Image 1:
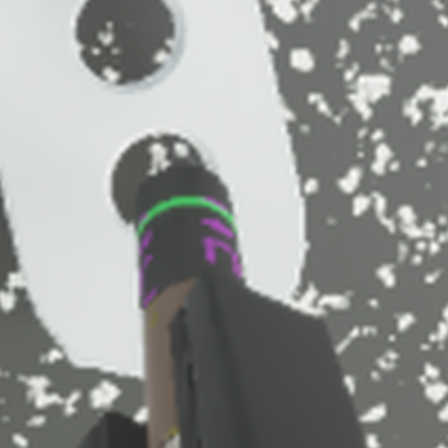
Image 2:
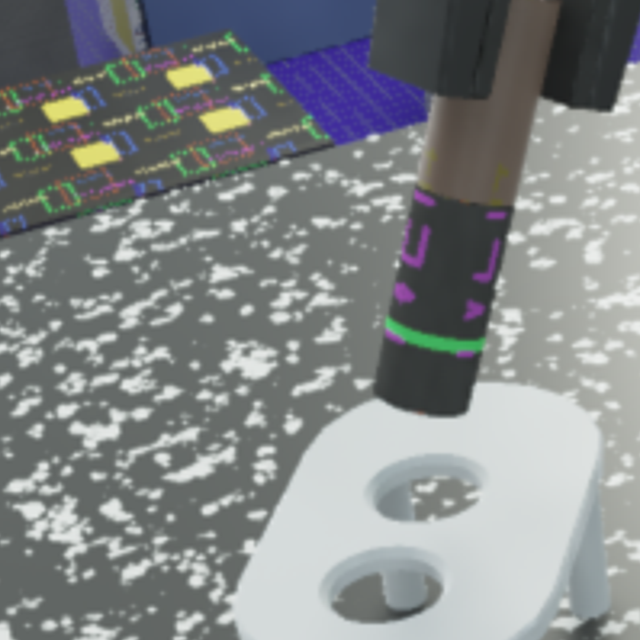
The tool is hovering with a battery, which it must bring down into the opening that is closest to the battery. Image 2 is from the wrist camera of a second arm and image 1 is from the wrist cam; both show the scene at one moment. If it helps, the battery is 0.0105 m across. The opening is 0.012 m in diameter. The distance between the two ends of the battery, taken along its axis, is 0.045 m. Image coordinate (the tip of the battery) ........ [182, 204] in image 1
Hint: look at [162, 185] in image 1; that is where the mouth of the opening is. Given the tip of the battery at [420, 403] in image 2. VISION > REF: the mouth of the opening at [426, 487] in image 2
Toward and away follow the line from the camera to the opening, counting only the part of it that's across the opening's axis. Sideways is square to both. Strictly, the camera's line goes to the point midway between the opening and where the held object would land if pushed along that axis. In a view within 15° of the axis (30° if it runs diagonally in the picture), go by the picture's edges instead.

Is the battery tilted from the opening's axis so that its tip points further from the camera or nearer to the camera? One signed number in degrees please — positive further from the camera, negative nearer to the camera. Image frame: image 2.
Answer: -14
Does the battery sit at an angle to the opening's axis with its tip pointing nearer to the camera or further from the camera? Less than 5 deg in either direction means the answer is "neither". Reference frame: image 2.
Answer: Nearer
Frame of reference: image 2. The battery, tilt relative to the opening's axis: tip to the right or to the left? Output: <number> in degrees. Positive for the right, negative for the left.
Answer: -20
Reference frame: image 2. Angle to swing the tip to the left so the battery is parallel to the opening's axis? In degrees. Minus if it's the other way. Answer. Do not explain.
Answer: -20
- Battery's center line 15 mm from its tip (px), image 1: [191, 280]
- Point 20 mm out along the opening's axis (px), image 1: [210, 212]
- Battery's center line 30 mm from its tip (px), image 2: [480, 124]
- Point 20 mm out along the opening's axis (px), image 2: [402, 324]
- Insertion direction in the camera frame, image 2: [0.14, 0.82, 0.55]
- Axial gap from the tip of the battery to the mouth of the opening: 10.2 mm
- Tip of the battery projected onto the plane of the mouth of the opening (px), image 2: [432, 484]
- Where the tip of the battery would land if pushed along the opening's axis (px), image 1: [160, 191]
